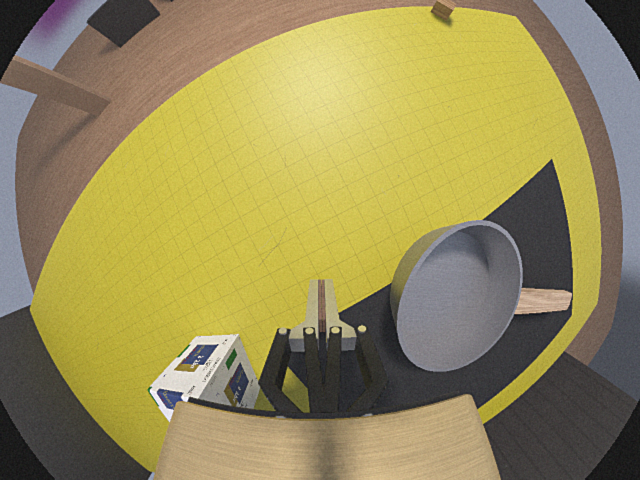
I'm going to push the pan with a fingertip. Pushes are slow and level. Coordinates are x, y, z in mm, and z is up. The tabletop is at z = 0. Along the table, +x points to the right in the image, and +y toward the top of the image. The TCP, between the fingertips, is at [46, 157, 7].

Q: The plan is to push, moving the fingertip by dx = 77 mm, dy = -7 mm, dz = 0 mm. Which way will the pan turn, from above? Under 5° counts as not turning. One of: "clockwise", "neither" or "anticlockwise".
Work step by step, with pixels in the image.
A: The push goes from [321, 286] to [415, 291].
In the image, it goes mostly right.
The center of mass is at [466, 294]. Projected to the push's height, it's at [461, 291].
The push's line passes through the center of mass.
Pushing right, through the center of mass, slides it with almost no turn.
Answer: neither

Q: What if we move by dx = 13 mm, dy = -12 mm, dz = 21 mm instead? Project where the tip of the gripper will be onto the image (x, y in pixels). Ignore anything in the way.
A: [341, 312]

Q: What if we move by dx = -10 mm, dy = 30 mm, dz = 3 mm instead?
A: [307, 248]
